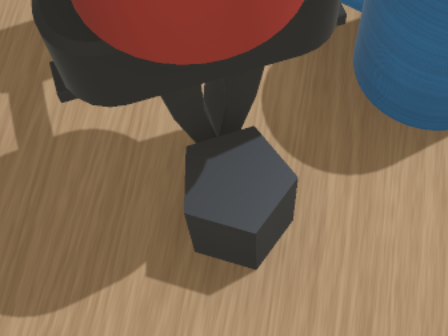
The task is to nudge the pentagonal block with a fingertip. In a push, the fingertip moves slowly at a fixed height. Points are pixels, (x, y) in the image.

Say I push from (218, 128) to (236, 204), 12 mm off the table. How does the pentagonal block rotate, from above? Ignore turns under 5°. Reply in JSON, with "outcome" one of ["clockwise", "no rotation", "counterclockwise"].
{"outcome": "no rotation"}
